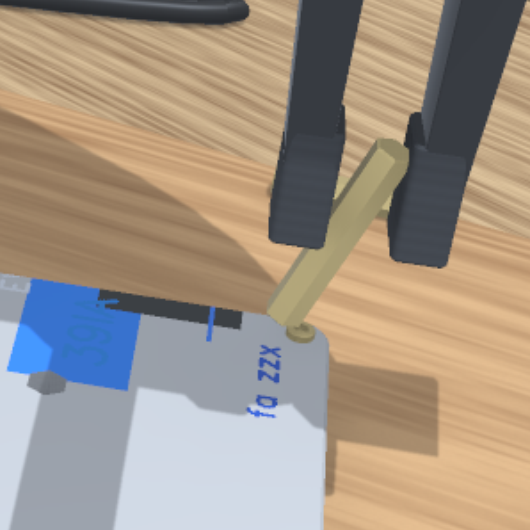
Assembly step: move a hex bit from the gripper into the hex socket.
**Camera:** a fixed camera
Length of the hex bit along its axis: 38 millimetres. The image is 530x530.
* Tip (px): [282, 315]
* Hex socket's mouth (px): [47, 382]
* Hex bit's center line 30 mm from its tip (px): [369, 187]
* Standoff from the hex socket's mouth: 16.5 mm
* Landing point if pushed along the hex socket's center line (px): [266, 392]

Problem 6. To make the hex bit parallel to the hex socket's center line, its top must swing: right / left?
Left

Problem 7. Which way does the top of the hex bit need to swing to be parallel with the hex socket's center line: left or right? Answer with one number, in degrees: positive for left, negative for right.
18

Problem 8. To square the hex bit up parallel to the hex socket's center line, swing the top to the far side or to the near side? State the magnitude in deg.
Far side, 4°

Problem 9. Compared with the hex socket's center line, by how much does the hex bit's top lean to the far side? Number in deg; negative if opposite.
-4
